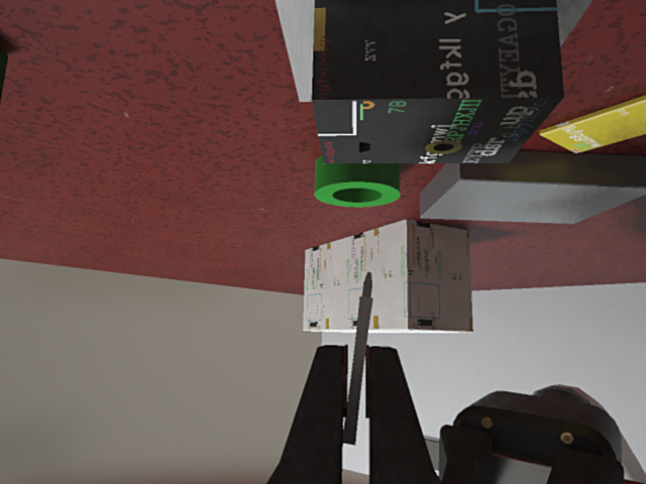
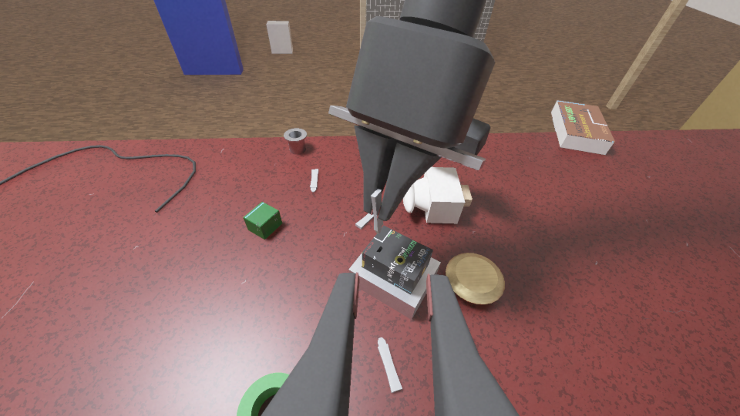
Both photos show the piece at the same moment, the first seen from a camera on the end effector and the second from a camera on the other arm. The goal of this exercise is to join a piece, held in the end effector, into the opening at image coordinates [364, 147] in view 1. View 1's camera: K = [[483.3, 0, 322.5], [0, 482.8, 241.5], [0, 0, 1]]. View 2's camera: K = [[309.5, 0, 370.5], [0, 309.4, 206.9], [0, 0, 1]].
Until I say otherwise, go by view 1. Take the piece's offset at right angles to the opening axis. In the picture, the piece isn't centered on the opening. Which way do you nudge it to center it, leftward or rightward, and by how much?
Leftward, 1 mm

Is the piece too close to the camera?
No.

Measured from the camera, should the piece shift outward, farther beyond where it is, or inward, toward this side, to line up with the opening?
Inward

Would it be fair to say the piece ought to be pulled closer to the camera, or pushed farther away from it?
pulled

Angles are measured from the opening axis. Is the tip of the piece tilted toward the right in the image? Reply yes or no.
yes

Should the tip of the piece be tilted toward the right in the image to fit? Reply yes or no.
no
